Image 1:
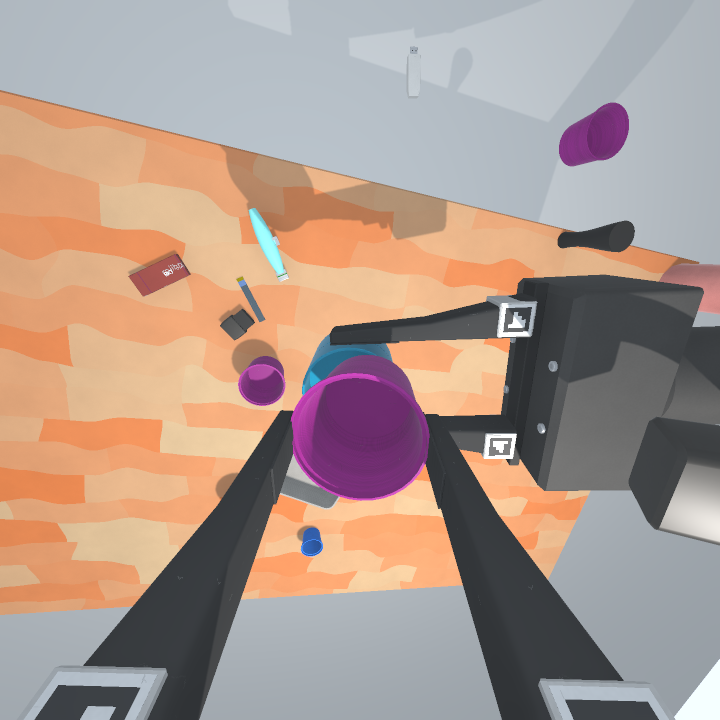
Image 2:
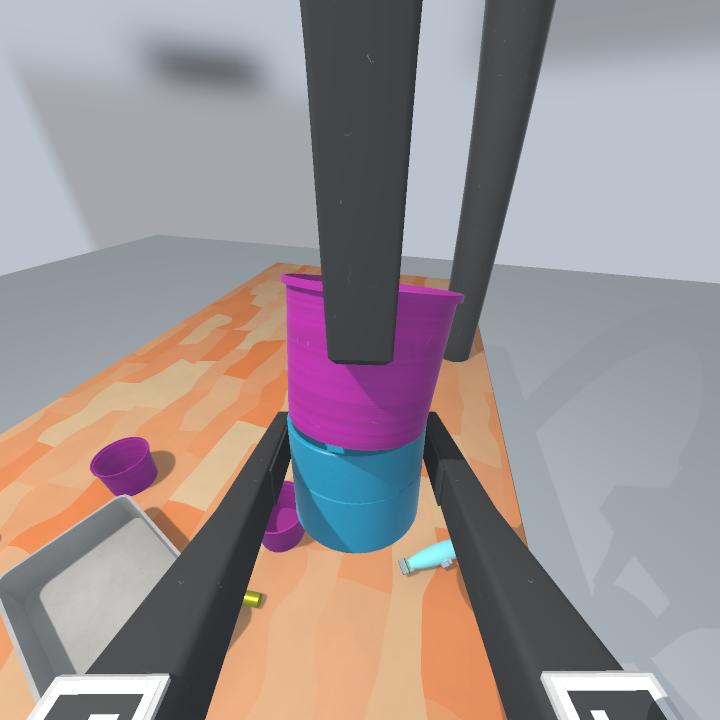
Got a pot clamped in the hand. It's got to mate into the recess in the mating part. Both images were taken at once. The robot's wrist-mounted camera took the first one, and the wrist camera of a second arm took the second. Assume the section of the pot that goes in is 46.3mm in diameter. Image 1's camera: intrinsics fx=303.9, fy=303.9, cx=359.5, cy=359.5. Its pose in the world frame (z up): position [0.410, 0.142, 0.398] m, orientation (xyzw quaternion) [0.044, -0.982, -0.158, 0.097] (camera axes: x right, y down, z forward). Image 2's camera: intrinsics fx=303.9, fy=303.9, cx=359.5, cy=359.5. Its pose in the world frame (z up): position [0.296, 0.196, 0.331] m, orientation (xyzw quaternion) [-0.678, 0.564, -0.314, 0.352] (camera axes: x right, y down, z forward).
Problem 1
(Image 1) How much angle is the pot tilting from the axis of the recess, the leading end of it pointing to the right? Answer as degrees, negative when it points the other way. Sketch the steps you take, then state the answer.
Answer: Leading end at x=368, y=398
30 mm back along its center line: x=361, y=424
If it were straight, that would be at x=369, y=431
The difference has a component of 7.8 px to the left
At about 2.35 px/mm, that's 7.8 / 2.35 = 3.3 mm
Its back end leans asin(3.3 / 30) = 6° that way, so its leading end points to the right
Answer: 6
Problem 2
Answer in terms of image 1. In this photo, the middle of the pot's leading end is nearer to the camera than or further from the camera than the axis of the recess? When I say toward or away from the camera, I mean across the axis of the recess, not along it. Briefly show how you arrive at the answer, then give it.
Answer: Image 1: leading end at x=368, y=398, recess at x=350, y=394
Image 2: leading end at x=357, y=411, recess at x=357, y=410
Let g be the gap along the axis, d the offset away from image 1's camera, and s the offset to the right in image 1
s ≈ 9.4 mm
In image 1 it looks 1.3 mm out along the axis: 0.46 g + 0.89 d - 0.06 s = 1.3
In image 2 it looks -0.3 mm out along the axis: 0.85 g + 0.04 d - 0.53 s = -0.3
Solving: g = 5.5 mm, d = -0.8 mm
Answer: Nearer
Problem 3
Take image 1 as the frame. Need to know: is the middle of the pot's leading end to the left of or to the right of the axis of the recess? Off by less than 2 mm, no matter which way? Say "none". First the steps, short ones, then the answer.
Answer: Leading end at x=368, y=398, recess at x=350, y=394
Gap along the axis ≈ 5.6 mm
Pushed straight in, it lands at x=368, y=393
Its miss has a component of 17.5 px to the right
Scale that way ≈ 1.87 px/mm
Offset = 17.5 / 1.87 = 9.4 mm
Answer: Right
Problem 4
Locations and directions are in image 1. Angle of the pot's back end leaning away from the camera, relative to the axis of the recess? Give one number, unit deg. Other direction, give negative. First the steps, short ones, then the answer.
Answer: Leading end at x=368, y=398
30 mm back along its center line: x=361, y=424
If it were straight, that would be at x=369, y=431
The difference has a component of 5.8 px nearer to the camera
At about 2.02 px/mm, that's 5.8 / 2.02 = 2.9 mm
Its back end leans asin(2.9 / 30) = 6° that way, so its leading end points further from the camera
Answer: -6
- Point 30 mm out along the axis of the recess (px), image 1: x=347, y=424
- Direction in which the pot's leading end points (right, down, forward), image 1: [0.12, -0.26, 0.96]
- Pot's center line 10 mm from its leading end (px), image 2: x=360, y=384
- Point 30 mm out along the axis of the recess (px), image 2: x=357, y=335
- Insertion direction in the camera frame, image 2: [-0.01, 0.92, 0.39]
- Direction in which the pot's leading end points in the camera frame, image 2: [-0.11, 0.95, 0.29]
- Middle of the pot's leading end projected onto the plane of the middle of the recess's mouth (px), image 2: x=357, y=425
